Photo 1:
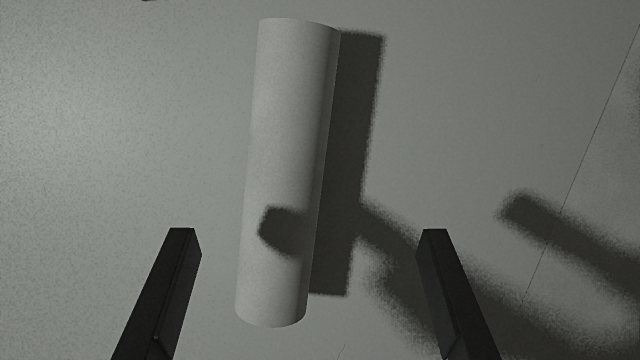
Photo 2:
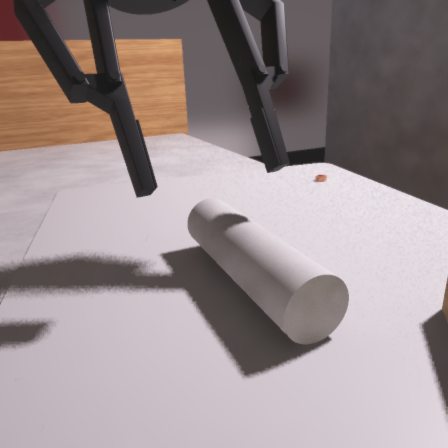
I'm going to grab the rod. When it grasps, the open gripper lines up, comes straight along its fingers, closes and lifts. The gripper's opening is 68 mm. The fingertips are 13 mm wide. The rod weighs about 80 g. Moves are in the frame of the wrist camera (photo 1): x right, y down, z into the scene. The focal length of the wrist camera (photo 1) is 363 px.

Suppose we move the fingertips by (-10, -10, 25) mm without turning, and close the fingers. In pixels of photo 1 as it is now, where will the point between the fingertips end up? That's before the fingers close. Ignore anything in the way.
(286, 204)

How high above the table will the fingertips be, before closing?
29 mm

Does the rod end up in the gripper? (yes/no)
no

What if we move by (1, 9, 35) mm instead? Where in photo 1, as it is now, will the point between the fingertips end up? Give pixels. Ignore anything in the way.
(314, 250)

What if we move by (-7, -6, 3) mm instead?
(287, 219)
